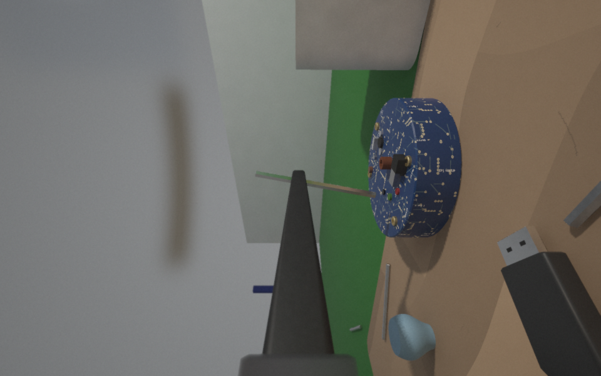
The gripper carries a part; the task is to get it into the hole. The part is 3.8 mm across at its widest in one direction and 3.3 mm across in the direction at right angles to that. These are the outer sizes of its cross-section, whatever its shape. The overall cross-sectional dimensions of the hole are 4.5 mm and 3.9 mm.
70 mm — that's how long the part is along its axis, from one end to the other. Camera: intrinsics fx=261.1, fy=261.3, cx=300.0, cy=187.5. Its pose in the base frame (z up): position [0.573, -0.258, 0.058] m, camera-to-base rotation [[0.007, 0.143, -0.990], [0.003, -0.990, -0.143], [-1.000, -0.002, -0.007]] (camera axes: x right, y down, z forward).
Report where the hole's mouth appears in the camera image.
(381,163)
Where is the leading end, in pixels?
(375,195)
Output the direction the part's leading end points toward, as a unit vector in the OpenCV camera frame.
[0.98, 0.17, 0.09]
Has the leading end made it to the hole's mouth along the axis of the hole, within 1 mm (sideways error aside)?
no
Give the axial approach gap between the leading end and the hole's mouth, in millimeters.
5.0
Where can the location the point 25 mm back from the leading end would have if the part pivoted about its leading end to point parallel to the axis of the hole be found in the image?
(332,195)
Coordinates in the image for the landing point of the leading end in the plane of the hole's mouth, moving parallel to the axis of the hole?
(383,195)
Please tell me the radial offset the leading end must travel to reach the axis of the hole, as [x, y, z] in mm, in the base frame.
[-7.9, 18.2, 0.0]
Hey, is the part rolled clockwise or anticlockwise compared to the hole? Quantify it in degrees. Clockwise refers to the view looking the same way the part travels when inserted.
Unclear from this view: somewhere between 50 degrees clockwise and 21 degrees anticlockwise. I'd look again from closer, or from another side.
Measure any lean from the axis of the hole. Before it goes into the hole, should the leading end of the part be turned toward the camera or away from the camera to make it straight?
toward
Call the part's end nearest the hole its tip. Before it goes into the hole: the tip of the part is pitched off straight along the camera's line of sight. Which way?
Away from the lens
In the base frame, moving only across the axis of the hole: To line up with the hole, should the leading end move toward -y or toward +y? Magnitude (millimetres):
18.2 mm +y
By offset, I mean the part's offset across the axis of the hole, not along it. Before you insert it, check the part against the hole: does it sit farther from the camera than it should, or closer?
Closer
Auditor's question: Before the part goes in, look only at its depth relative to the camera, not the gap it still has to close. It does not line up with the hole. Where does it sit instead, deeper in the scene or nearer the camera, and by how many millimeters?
Nearer the camera, 5.9 mm
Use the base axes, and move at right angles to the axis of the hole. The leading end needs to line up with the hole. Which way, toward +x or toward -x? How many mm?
7.9 mm -x
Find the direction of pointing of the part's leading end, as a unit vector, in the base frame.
[-0.06, -0.18, -0.98]
